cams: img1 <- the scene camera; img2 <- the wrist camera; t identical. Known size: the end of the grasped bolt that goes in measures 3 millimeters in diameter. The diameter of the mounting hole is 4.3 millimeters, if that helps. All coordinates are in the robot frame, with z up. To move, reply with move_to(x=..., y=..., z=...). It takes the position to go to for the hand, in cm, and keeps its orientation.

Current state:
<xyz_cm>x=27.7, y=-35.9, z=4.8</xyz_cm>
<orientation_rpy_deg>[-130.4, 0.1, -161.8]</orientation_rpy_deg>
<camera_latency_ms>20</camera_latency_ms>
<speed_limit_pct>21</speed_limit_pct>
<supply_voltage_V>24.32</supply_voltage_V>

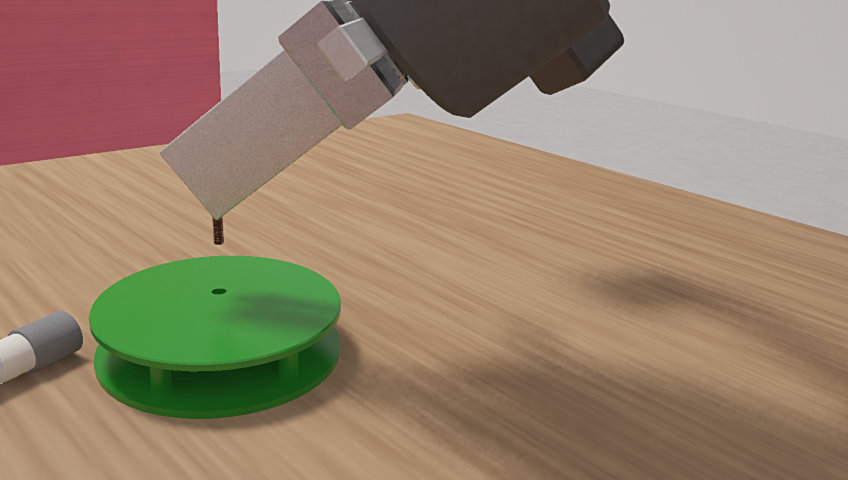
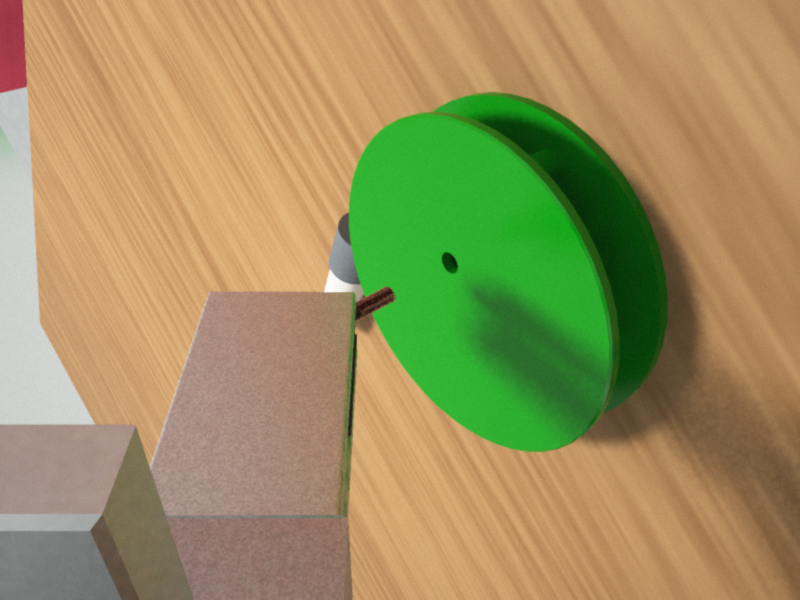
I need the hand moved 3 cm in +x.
move_to(x=30.7, y=-35.9, z=4.8)
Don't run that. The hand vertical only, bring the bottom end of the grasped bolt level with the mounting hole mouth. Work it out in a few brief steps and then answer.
Now at x=27.7, y=-35.9, z=4.8
Move by x=0.0, y=0.0, z=-1.5
x: 27.7 + 0.0 = 27.7
y: -35.9 + 0.0 = -35.9
z: 4.8 - 1.5 = 3.3
Answer: move_to(x=27.7, y=-35.9, z=3.3)
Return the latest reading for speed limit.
21%
